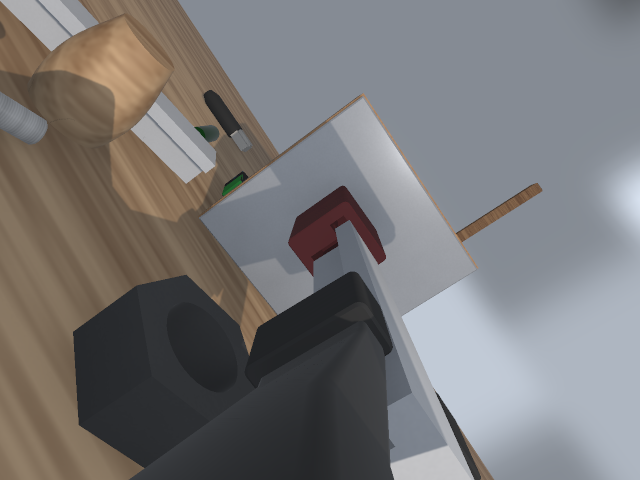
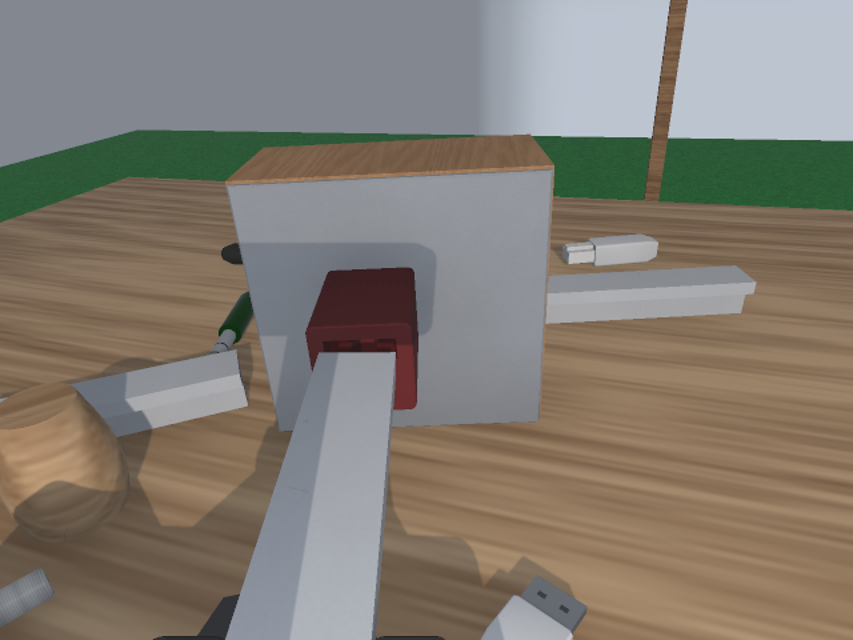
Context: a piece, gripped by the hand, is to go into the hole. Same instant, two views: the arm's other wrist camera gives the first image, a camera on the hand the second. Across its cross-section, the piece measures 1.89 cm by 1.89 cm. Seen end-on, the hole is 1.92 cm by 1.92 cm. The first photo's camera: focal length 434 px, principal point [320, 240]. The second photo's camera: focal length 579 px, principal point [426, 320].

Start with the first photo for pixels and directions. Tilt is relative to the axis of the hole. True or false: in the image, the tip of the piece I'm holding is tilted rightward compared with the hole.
False
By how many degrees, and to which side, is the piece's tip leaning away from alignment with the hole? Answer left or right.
2 degrees, left
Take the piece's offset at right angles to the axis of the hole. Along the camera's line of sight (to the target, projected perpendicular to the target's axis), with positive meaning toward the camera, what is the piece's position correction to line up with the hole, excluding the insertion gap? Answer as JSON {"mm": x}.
{"mm": -0.7}
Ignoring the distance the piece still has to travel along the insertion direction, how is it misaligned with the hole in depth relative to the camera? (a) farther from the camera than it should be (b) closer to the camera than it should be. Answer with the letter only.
b
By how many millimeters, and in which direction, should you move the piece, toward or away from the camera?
0.7 mm away from the camera
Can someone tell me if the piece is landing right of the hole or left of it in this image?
It's landing right of it.
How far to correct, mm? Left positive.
1.3 mm
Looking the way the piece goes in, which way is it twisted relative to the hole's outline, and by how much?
Clockwise, 3°
